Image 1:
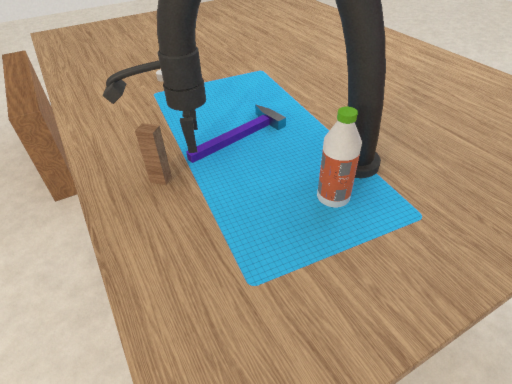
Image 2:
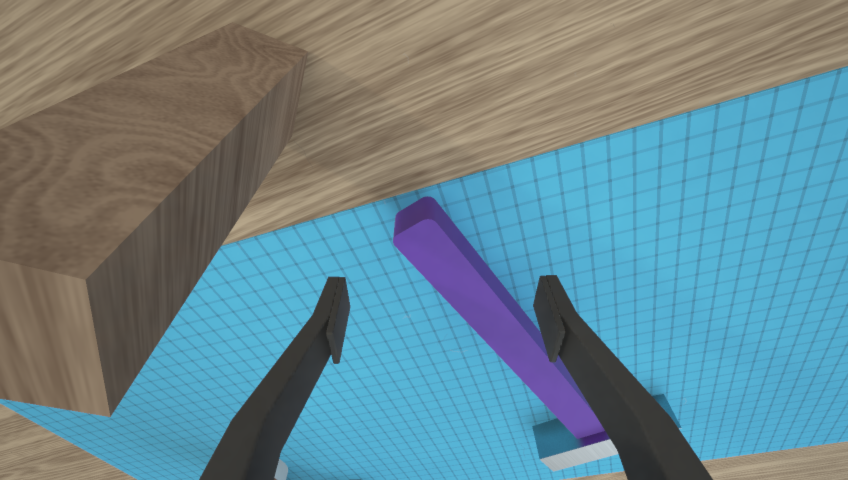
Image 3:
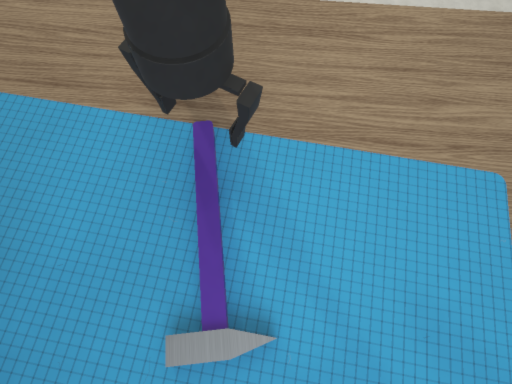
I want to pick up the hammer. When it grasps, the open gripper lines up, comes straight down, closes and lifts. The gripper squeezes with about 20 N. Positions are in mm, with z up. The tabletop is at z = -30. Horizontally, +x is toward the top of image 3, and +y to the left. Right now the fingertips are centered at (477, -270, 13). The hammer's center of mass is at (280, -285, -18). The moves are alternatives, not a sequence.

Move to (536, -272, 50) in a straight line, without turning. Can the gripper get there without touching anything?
No

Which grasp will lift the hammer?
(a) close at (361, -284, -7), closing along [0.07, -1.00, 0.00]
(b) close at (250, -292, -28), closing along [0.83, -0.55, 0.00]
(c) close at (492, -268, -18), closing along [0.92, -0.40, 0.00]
(b)

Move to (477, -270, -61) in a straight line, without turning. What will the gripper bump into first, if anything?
The table

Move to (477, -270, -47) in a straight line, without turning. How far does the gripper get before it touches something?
About 43 mm
